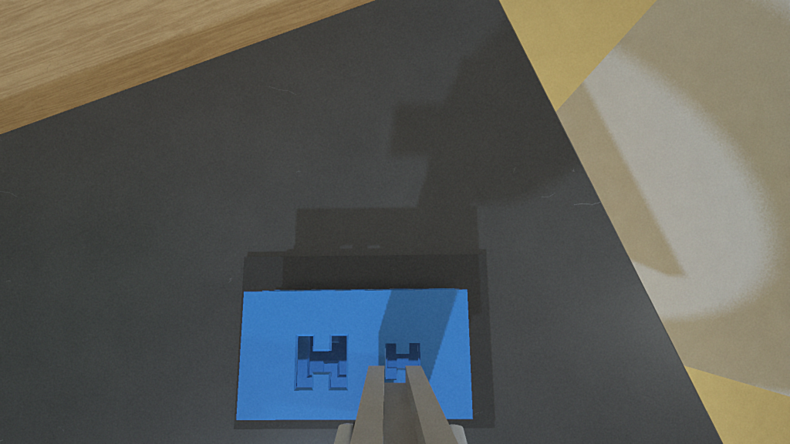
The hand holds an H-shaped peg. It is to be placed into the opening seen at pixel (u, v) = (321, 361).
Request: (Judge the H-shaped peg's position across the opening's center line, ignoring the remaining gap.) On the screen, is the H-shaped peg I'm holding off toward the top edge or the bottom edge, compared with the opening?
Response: bottom

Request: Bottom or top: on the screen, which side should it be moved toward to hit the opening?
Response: top

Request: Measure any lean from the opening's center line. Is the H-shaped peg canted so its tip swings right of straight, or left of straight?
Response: Left

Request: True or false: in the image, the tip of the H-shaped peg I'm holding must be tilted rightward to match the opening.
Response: True

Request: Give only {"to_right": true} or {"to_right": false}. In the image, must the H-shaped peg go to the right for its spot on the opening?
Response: {"to_right": false}
